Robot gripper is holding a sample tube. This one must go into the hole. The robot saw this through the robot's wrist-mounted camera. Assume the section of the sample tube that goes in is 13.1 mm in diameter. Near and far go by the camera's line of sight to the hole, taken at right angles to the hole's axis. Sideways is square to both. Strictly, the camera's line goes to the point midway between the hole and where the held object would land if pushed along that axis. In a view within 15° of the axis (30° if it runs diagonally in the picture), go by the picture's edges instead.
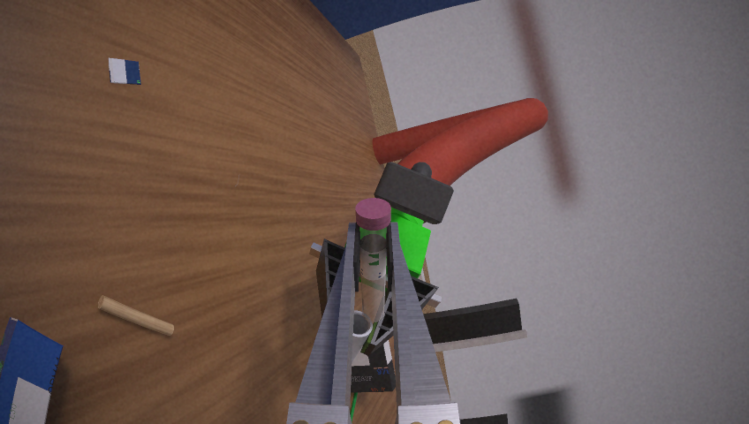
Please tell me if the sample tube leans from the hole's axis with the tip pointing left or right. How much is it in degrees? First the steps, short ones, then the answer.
Tip at (373, 314)
50 mm back along its center line: (373, 256)
If it were straight, that would be at (402, 261)
The difference has a component of 28.2 px left
At about 2.01 px/mm, that's 28.2 / 2.01 = 14.0 mm
Its rear end leans asin(14.0 / 50) = 16° that way, so its tip points right
So: right, 16 degrees
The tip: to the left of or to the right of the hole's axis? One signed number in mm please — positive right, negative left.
5.8
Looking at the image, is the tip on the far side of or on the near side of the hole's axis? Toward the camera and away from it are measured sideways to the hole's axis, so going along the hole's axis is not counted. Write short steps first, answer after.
Tip at (373, 314), hole at (357, 323)
Gap along the axis ≈ 8.7 mm
Pushed straight in, it lands at (369, 321)
Its miss has a component of 6.8 px to the far side
Scale that way ≈ 1.3 px/mm
Offset = 6.8 / 1.3 = 5.2 mm
So: far side
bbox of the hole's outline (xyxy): [346, 313, 369, 333]
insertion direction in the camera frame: [-0.29, 0.74, 0.60]
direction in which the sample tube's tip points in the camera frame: [0.00, 0.80, 0.60]
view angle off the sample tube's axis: 35 degrees
